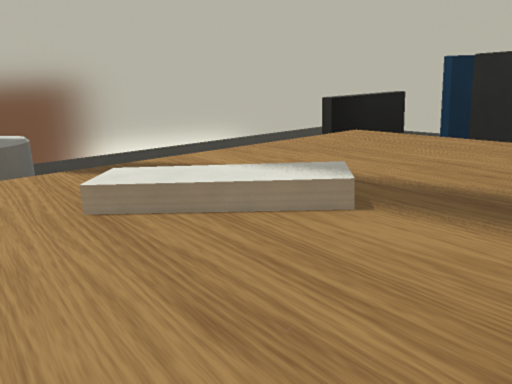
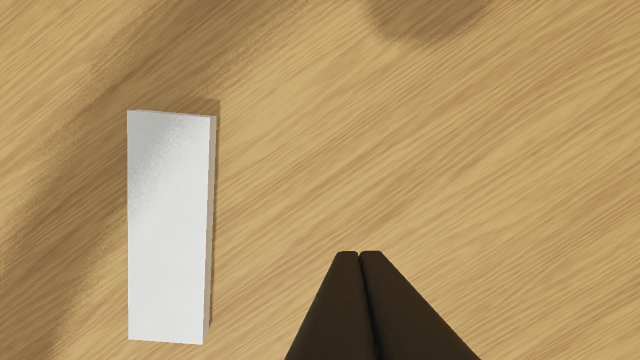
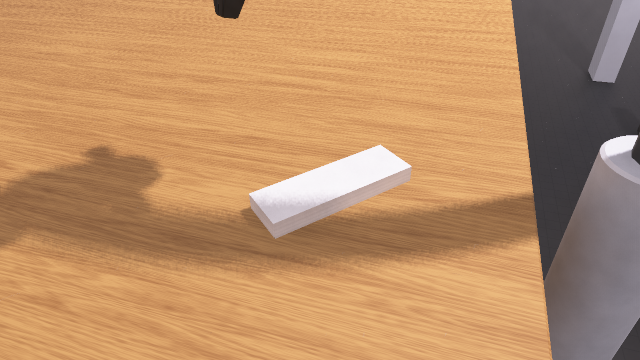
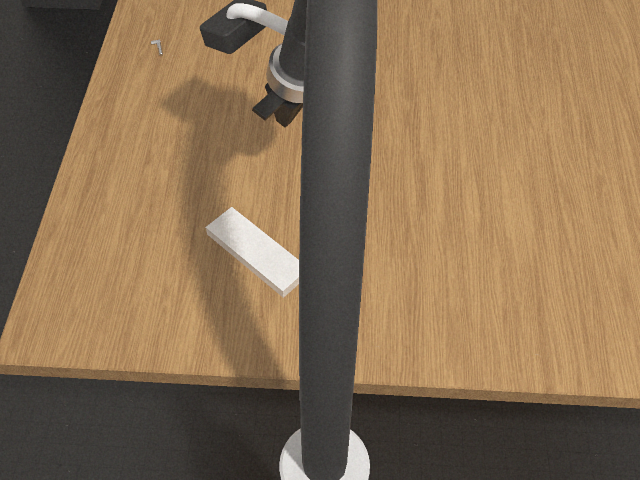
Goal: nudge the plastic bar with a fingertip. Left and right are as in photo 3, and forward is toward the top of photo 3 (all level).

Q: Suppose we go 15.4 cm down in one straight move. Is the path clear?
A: No
